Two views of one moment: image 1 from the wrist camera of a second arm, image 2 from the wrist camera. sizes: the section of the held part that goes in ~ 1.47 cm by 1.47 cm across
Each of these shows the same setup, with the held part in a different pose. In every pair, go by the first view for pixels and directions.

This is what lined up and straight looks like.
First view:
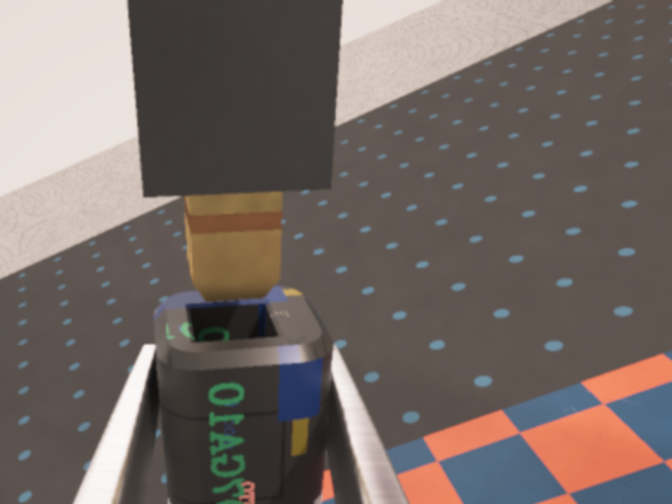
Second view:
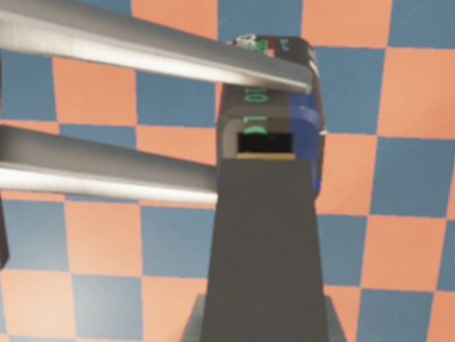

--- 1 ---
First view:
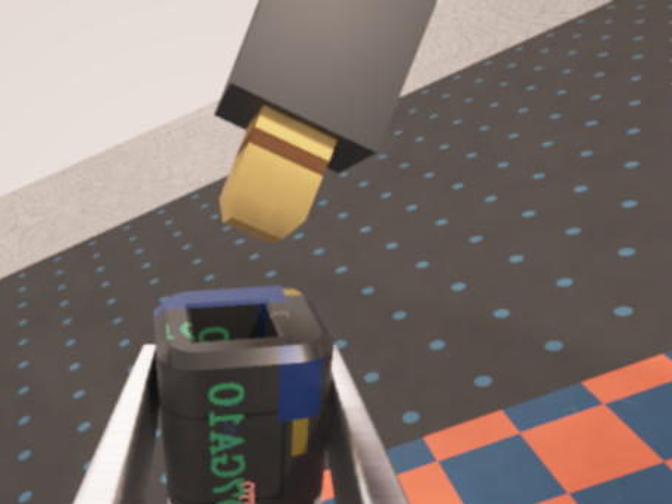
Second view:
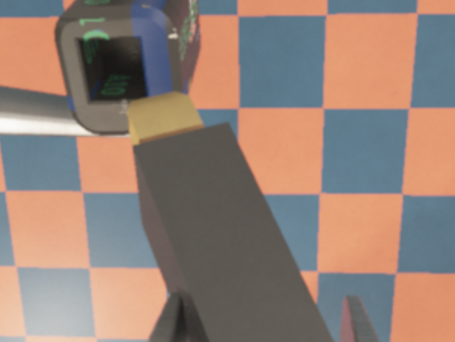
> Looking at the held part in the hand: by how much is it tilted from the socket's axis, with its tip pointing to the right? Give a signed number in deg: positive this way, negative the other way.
-22
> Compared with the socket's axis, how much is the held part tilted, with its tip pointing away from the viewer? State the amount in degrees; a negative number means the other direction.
-27
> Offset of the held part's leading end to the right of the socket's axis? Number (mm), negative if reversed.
4
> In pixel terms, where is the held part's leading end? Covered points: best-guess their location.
(251, 230)

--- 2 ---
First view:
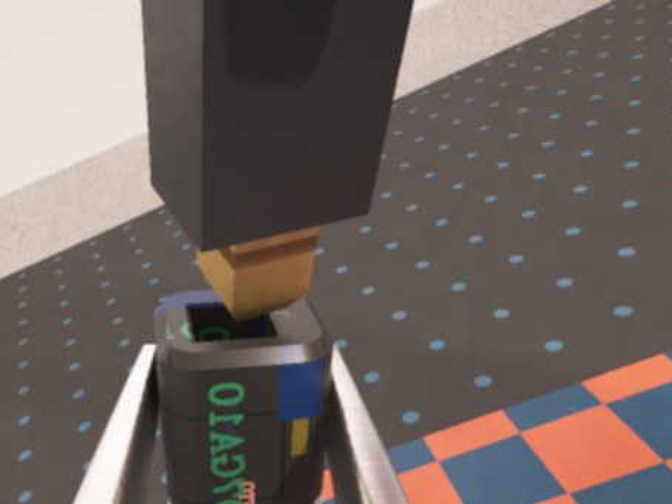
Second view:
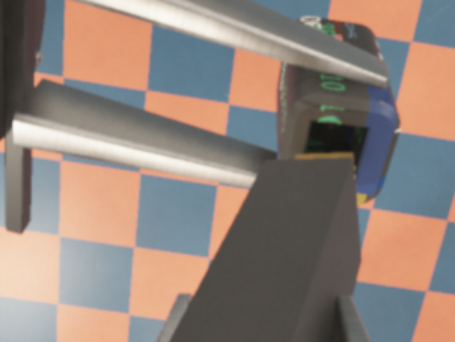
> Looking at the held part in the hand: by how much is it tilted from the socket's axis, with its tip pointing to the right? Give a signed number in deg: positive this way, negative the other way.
-3
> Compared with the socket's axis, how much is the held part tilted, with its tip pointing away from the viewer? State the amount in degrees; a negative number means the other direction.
14
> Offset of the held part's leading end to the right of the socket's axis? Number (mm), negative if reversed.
3
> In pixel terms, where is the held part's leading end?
(250, 297)

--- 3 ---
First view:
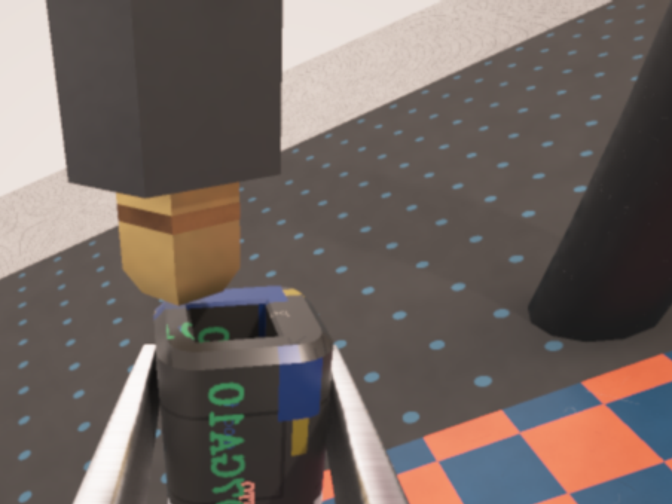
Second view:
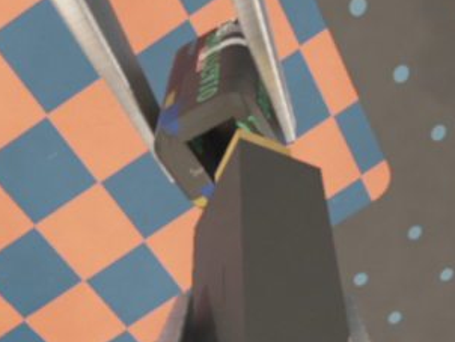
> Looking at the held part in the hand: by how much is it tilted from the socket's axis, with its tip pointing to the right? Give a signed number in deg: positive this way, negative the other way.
0
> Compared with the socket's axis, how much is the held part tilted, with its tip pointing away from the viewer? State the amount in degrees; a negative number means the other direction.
-5
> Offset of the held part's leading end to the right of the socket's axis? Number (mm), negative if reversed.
-9
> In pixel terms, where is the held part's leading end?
(182, 292)

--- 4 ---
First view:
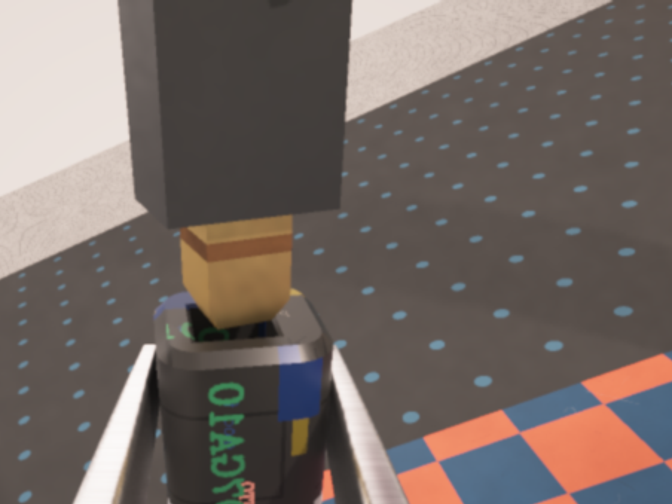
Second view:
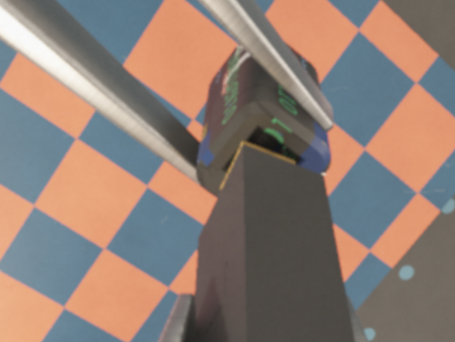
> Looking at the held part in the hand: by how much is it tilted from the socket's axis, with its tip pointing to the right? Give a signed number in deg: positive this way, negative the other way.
0
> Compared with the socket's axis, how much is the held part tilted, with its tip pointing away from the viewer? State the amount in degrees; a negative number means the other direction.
-2
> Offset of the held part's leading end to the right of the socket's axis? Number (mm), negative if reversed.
1
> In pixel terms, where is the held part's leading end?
(235, 313)
